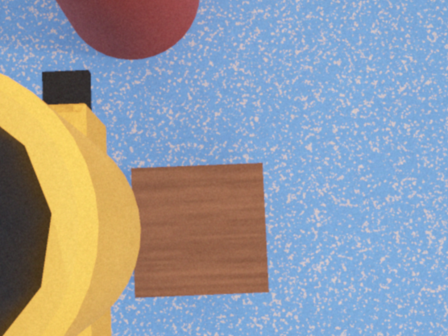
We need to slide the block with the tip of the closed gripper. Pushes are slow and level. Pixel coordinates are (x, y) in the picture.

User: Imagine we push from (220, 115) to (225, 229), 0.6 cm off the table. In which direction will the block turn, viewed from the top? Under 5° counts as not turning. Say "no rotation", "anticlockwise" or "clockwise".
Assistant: clockwise
